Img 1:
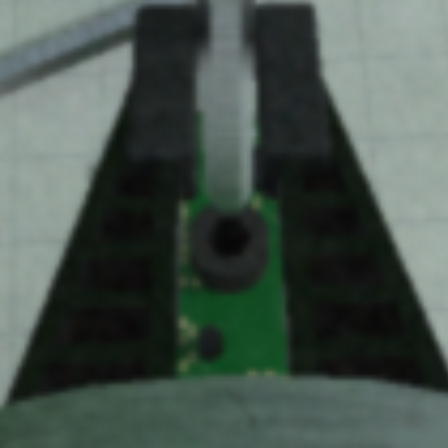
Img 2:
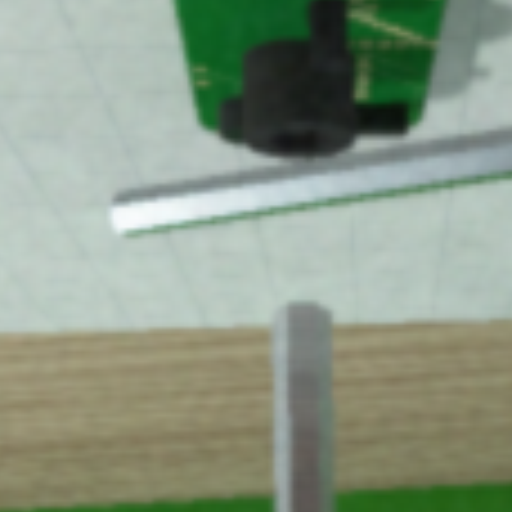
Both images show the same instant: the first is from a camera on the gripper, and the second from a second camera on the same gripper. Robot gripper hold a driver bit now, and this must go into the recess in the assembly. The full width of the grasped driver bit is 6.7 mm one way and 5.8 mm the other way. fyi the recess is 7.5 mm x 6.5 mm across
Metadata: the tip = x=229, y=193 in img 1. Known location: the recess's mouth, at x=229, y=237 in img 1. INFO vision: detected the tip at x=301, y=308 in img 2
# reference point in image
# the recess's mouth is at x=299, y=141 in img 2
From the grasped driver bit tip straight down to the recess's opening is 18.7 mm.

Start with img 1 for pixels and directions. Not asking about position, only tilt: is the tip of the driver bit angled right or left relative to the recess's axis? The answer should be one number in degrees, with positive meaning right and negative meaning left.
0
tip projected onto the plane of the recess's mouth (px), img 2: x=298, y=141
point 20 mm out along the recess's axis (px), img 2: x=303, y=320

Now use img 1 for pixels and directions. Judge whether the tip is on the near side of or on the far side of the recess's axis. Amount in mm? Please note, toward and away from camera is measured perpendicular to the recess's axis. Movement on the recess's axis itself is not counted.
far side, 0.1 mm

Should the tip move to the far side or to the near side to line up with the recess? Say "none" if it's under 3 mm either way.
none
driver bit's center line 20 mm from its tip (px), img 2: x=305, y=486
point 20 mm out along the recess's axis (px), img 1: x=228, y=190
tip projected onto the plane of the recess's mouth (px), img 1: x=229, y=236
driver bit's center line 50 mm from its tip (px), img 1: x=226, y=37

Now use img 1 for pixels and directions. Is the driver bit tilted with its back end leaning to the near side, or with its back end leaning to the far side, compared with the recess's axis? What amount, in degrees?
0°
